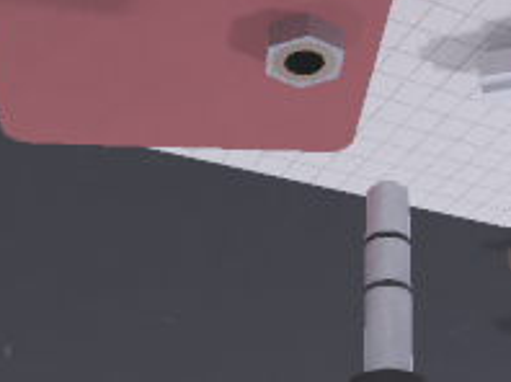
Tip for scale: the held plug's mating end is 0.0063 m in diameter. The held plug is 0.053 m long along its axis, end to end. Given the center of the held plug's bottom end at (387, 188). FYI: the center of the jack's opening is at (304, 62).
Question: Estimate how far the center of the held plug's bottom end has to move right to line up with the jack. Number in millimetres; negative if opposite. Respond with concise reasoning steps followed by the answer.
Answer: Tip at (387, 188), jack at (304, 62)
Gap along the axis ≈ 24.8 mm
Pushed straight in, it lands at (376, 57)
Its miss has a component of 71.7 px right
Scale that way ≈ 6.13 px/mm
Offset = 71.7 / 6.13 = 11.7 mm
Answer: -11.7
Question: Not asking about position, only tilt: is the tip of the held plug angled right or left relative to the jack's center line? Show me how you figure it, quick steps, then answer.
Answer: Tip at (387, 188)
20 mm back along its center line: (388, 313)
If it were straight, that would be at (399, 315)
The difference has a component of 11.1 px left
At about 7.34 px/mm, that's 11.1 / 7.34 = 1.5 mm
Its rear end leans asin(1.5 / 20) = 4° that way, so its tip points right
Answer: right
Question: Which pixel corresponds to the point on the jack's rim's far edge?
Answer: (305, 74)
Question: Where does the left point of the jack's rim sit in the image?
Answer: (284, 63)
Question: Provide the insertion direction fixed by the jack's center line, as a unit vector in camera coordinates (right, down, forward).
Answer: [-0.08, -0.81, 0.58]
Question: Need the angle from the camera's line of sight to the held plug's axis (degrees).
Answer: 57
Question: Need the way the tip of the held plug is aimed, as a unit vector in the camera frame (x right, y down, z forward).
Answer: [0.00, -0.79, 0.61]
